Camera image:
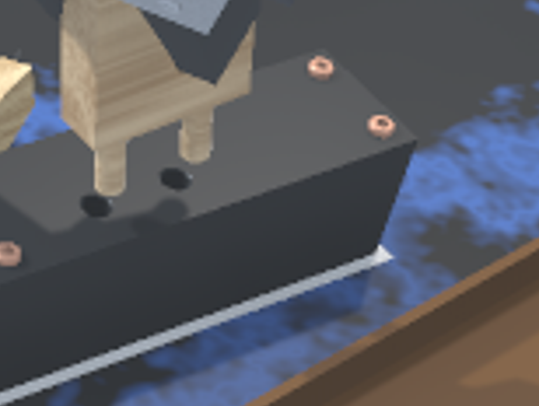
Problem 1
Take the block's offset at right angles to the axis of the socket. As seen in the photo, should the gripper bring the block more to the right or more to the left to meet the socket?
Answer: It should bring it more to the left.
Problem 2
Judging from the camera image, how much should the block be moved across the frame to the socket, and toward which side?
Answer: 1.9 mm toward the left
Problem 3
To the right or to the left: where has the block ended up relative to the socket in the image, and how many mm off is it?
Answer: To the right, 1.9 mm
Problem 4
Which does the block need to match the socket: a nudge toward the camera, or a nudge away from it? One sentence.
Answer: It needs a nudge away from the camera.
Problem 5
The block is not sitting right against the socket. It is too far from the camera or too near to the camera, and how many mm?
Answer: Too near to the camera, by 1.7 mm.
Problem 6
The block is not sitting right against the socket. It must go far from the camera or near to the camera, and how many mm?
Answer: Far from the camera, by 1.7 mm.
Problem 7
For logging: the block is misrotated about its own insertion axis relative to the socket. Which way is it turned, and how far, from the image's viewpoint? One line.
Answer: clockwise 4 degrees
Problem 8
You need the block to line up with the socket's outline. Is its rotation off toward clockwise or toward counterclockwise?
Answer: It's off toward clockwise.
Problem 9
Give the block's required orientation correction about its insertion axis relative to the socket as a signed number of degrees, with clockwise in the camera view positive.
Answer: -4°
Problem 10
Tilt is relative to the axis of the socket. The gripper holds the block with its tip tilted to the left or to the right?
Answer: The tip is tilted to the right.
